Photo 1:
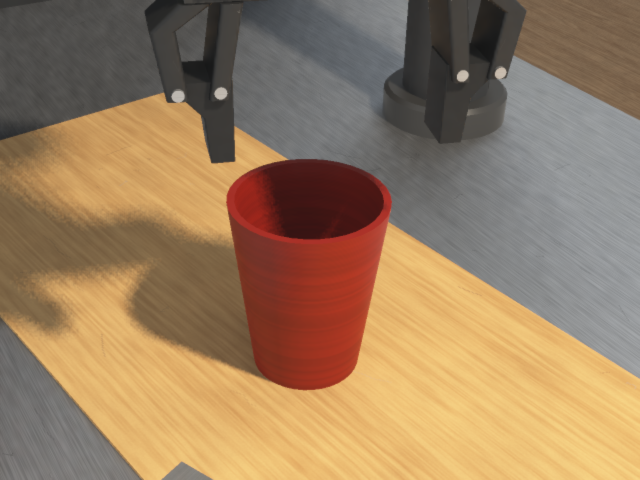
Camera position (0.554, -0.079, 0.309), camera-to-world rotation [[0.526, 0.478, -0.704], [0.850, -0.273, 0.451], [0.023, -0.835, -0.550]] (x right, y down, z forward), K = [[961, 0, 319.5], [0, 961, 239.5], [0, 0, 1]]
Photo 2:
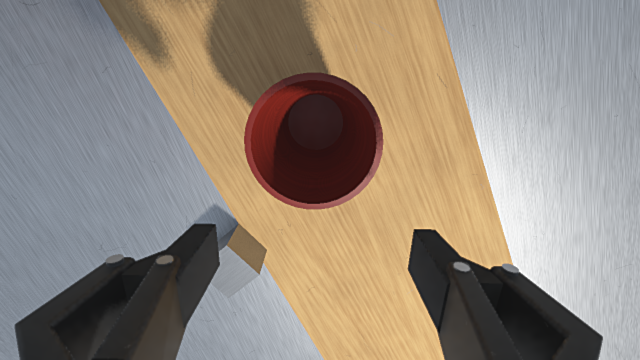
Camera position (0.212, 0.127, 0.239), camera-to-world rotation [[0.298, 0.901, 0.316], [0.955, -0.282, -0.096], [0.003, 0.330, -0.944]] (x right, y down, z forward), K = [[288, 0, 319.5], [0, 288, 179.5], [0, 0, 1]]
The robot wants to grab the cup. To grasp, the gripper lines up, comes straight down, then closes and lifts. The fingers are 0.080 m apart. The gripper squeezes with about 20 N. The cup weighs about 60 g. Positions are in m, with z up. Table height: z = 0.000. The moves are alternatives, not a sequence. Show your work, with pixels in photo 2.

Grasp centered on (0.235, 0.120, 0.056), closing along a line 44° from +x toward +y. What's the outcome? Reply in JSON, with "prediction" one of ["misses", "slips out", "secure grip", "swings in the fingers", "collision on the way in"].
Open fingertips: (262, 87) and (374, 149)
Their height above the table: 0.056 m
Way in: clear.
The fingers overlap it by 0.035 m from their tips.
Width at the pads: 0.073 m
Once gripped, the pads press on it about 5° from head-on.
Weight: about 60 g
Center of mass: (315, 131), 0.011 m horizontally from the middle of where it's gripped
The pads can hold that.
Answer: {"prediction": "secure grip"}

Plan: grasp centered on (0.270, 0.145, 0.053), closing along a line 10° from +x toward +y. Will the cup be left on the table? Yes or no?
Open fingertips: (346, 103) and (394, 207)
Their height above the table: 0.053 m
Way in: a finger hits the cup at (357, 87).
Answer: Yes

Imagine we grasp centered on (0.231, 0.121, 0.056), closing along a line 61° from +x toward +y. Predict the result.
Open fingertips: (255, 99) and (380, 126)
Their height above the table: 0.056 m
Way in: clear.
The fingers overlap it by 0.034 m from their tips.
Width at the pads: 0.072 m
Once gripped, the pads press on it head-on.
Weight: about 60 g
Center of mass: (315, 131), 0.014 m horizontally from the middle of where it's gripped
The pads can hold that.
Answer: It's held firmly, and lifts cleanly.

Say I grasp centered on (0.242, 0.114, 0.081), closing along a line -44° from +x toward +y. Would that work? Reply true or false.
Open fingertips: (284, 200) and (348, 71)
Their height above the table: 0.081 m
Way in: clear.
The fingers overlap it by 0.009 m from their tips.
Width at the pads: 0.071 m
Once gripped, the pads press on it head-on.
Weight: about 60 g
Center of mass: (315, 131), 0.002 m horizontally from the middle of where it's gripped
The pads can hold that.
Answer: true

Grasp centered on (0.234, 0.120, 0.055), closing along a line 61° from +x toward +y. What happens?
Open fingertips: (255, 104) and (380, 131)
Their height above the table: 0.055 m
Way in: clear.
The fingers overlap it by 0.035 m from their tips.
Width at the pads: 0.073 m
Once gripped, the pads press on it head-on.
Weight: about 60 g
Center of mass: (315, 131), 0.011 m horizontally from the middle of where it's gripped
The pads can hold that.
Answer: It's held firmly, and lifts cleanly.
